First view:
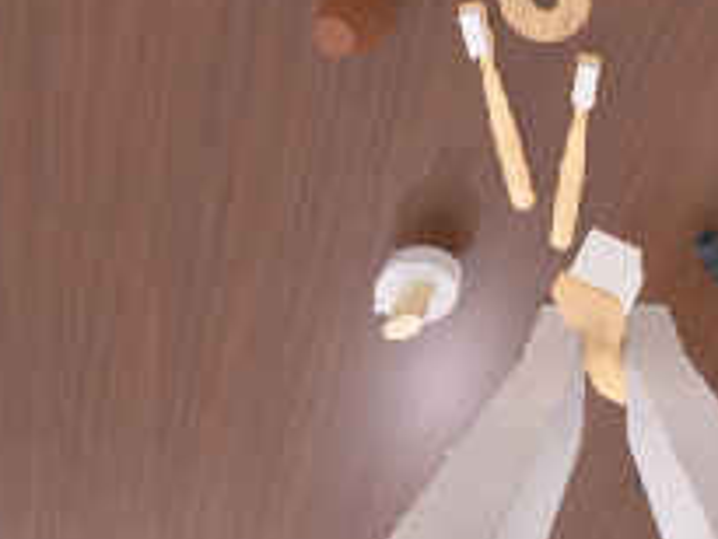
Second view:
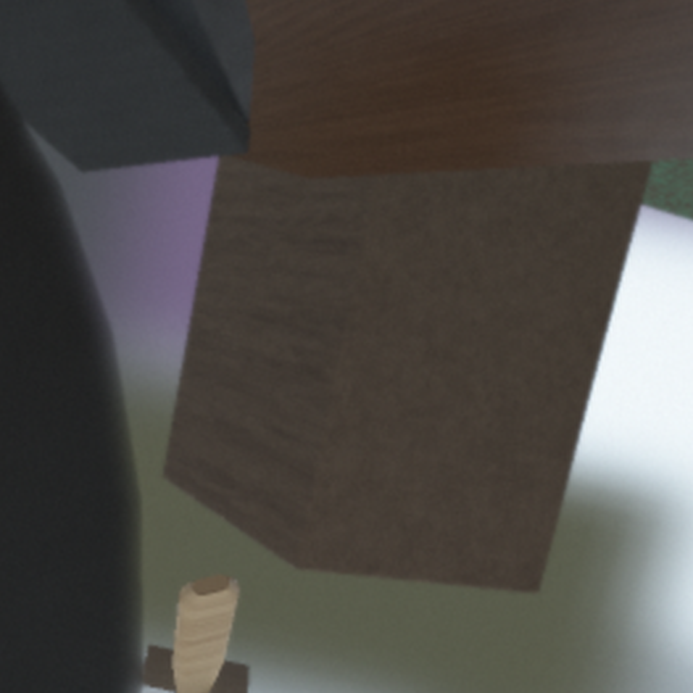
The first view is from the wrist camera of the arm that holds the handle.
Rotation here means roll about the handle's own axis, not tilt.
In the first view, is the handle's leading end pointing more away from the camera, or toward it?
away

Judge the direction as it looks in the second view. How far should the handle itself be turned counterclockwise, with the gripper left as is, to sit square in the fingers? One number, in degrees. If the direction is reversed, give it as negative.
-27

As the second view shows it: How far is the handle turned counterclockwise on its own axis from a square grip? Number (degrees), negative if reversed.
+27
